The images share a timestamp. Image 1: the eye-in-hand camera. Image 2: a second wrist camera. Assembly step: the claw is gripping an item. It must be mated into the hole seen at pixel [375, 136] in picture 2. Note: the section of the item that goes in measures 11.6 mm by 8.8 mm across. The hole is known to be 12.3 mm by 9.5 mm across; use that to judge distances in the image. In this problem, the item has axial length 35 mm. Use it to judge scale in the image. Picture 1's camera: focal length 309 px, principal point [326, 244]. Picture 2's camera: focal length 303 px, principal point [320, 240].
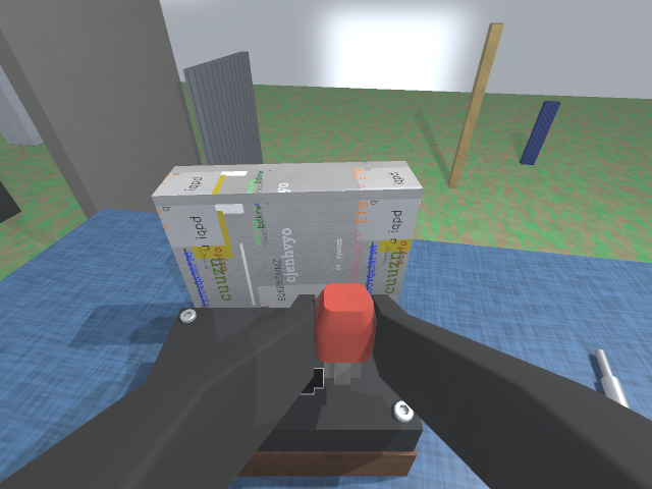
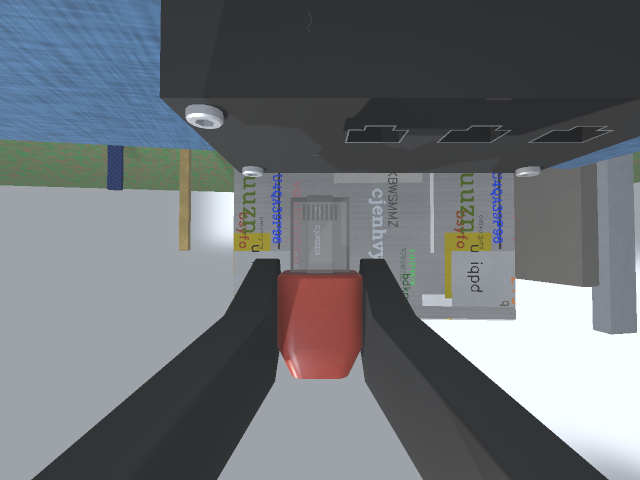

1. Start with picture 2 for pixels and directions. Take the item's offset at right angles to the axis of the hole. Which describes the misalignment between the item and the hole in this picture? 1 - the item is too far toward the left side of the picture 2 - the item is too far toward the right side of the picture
1
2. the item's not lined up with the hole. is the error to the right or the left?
to the left
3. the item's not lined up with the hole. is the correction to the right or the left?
to the right
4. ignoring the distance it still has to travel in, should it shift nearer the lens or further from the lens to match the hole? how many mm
further from the lens, 6 mm
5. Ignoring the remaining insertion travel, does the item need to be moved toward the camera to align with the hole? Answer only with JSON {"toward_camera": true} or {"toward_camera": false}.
{"toward_camera": false}
